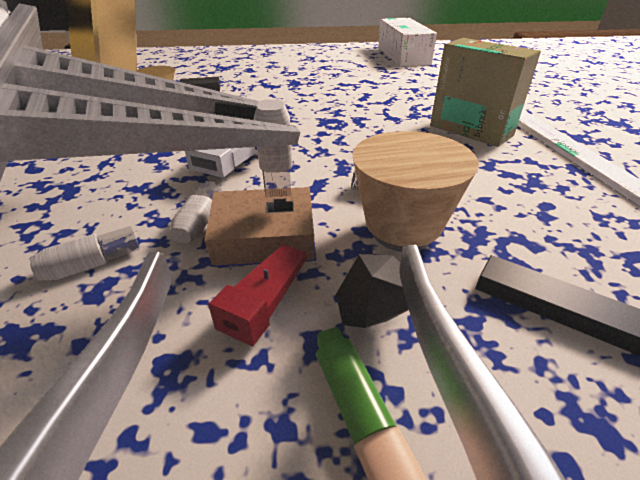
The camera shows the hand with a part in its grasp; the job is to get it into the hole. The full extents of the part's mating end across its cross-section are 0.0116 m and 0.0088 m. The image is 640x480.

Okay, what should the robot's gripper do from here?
It's lined up and straight, so guide it straight in.
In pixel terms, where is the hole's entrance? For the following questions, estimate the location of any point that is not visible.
(279, 206)
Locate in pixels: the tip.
(278, 192)
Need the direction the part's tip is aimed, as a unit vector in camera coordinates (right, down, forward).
[0.00, 0.71, 0.70]
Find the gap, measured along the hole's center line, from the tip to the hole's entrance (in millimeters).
8
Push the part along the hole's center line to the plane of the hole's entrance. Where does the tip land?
(279, 206)
